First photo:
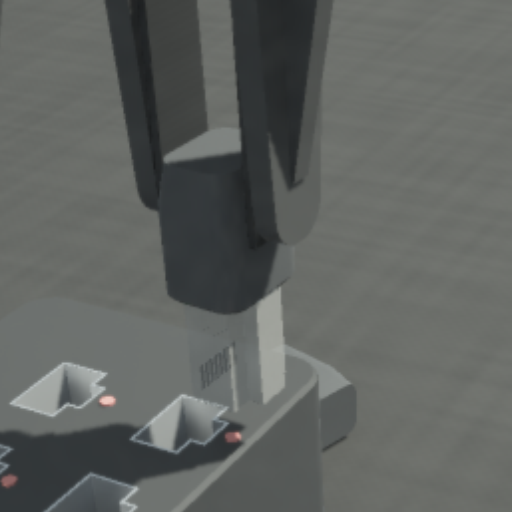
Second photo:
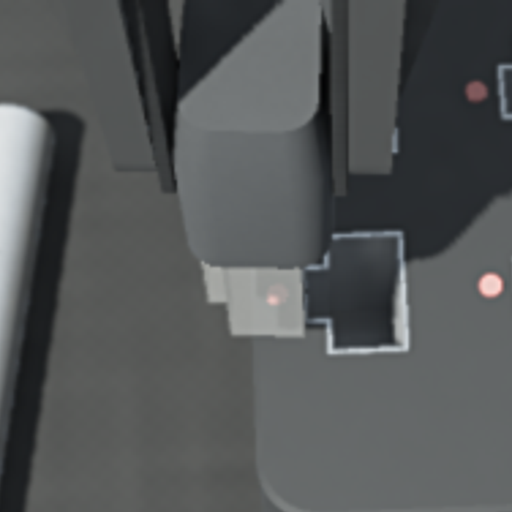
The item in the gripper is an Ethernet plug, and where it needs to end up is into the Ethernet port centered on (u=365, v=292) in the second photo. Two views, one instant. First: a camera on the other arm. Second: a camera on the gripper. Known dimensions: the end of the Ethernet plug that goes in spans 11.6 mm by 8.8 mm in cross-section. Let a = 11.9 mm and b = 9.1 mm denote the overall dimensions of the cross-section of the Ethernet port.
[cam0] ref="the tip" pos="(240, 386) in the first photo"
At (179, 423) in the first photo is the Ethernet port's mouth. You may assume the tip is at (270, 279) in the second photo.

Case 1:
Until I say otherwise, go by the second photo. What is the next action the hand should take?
Turn the Ethernet plug 4 degrees counterclockwise, as seen from its back end. Move the Ethernet plug 9 mm right and 2 mm farther from the camera. Then guide it straight in.
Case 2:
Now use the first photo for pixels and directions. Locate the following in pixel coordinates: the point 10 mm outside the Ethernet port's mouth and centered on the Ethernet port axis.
(172, 359)
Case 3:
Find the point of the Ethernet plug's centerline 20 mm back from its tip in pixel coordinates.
(228, 248)
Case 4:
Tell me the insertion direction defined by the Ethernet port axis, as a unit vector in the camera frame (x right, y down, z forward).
[0.04, 0.81, 0.59]
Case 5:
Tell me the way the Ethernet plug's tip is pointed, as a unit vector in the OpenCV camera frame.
[0.04, 0.81, 0.59]
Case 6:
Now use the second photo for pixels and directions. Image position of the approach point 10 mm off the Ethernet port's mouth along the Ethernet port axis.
(367, 238)
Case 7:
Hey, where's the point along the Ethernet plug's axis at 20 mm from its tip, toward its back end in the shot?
(258, 155)
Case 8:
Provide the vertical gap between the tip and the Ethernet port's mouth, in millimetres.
7
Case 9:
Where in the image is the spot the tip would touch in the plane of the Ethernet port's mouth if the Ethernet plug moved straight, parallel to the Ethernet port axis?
(273, 315)
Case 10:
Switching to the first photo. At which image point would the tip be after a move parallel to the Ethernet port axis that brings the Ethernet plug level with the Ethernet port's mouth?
(243, 431)
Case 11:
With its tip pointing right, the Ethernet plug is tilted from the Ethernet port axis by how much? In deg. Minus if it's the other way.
0
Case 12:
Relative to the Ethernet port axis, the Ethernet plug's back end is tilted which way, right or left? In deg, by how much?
0 degrees
